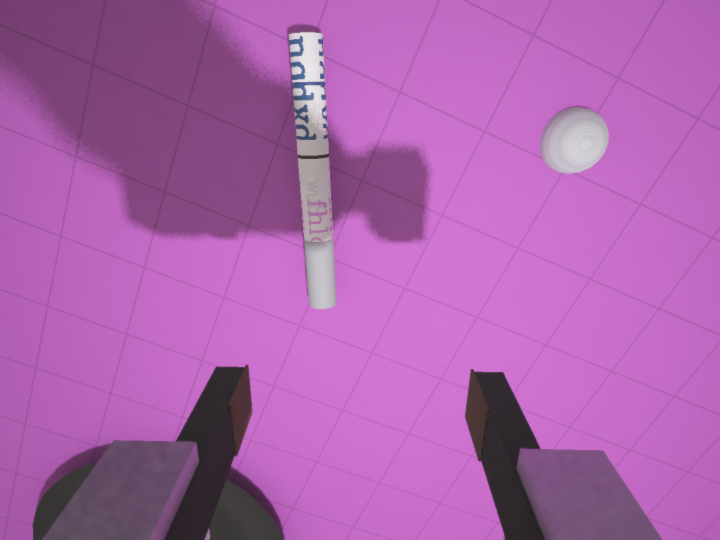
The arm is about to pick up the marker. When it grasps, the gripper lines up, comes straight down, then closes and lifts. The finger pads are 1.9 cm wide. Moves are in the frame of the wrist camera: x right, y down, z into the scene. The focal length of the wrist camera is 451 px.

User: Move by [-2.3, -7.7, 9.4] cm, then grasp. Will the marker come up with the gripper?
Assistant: Yes

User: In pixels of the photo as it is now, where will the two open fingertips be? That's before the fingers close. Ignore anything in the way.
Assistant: [251, 198] and [383, 201]

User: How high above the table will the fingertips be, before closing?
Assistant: 0.7 cm
